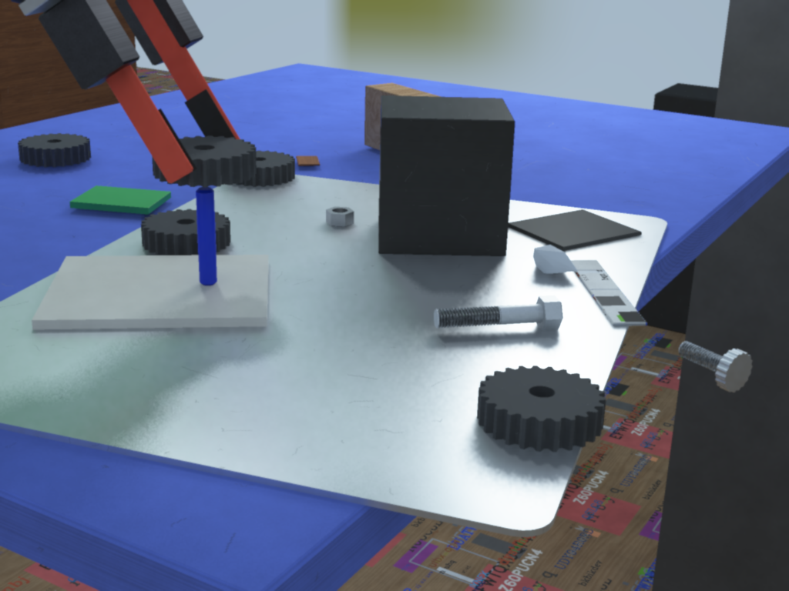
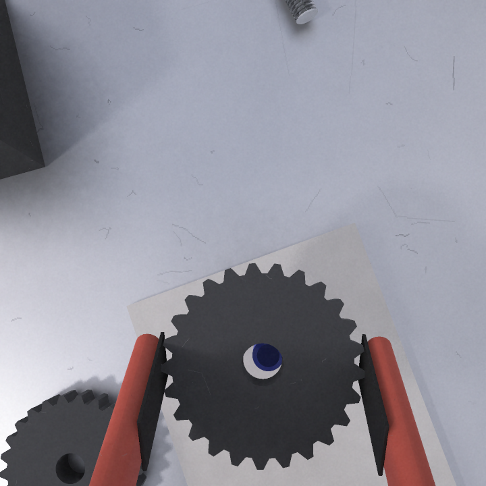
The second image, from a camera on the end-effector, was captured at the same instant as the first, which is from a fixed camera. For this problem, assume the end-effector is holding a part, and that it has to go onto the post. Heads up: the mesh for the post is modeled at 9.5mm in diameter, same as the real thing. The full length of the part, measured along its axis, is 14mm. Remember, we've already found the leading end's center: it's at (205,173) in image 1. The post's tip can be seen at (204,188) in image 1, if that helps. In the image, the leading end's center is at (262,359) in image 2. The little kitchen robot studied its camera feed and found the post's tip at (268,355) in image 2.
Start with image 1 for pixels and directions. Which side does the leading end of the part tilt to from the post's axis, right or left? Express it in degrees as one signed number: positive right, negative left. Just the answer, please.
0

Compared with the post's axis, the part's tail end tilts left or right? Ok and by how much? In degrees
0°

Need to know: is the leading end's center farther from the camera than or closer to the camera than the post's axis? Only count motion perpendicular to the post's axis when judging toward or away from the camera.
farther
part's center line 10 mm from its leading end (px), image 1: (204,154)
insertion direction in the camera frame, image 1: [-0.03, 0.93, 0.36]
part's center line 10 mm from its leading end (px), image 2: (262,363)
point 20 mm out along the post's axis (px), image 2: (268,363)
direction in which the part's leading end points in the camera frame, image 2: [0.03, 0.09, 1.00]
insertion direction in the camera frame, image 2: [0.03, 0.09, 1.00]
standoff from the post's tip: 7.6 mm
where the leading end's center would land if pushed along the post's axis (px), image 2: (262,356)
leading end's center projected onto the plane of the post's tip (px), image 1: (205,187)
